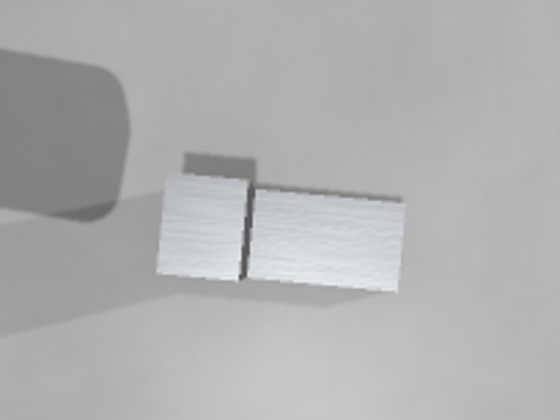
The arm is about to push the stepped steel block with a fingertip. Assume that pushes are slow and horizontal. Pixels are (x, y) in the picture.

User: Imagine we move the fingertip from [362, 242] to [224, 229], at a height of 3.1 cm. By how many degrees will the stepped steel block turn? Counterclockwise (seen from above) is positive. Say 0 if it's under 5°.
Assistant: 0
